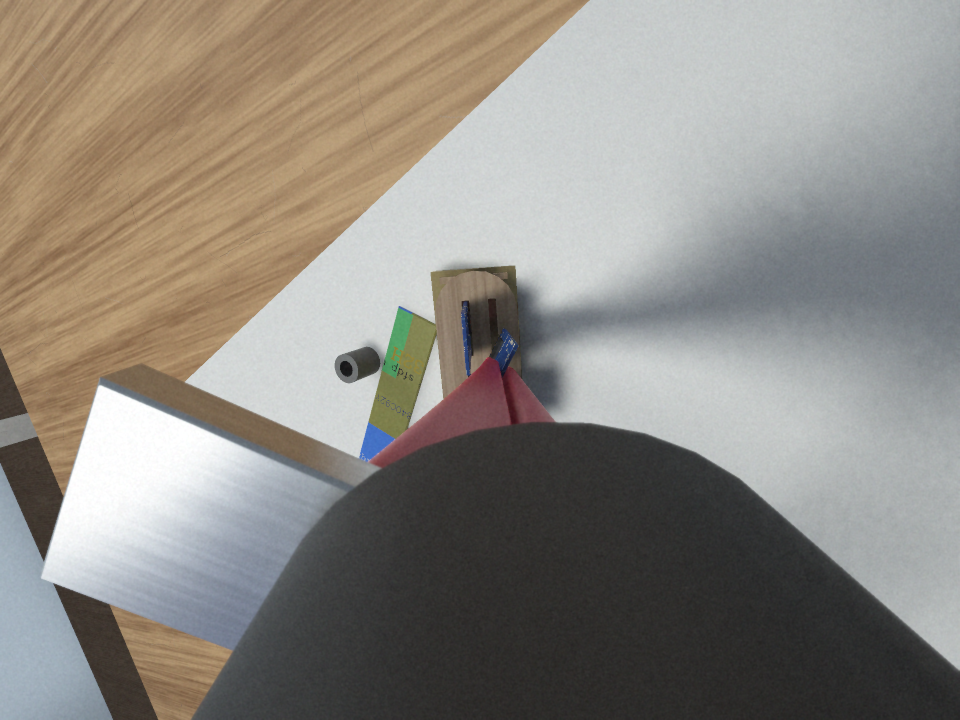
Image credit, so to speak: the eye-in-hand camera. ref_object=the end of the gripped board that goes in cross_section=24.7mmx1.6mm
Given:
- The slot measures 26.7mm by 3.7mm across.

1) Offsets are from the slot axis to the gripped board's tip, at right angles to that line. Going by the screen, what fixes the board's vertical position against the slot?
Bring it higher
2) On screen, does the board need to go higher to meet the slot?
Yes
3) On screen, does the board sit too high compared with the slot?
No
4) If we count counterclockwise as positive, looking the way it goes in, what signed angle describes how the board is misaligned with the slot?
-31°
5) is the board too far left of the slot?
yes
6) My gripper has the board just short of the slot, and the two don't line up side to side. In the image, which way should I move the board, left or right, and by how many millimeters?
Right, 1 mm
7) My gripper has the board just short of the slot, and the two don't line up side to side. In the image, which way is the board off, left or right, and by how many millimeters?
Left, 1 mm
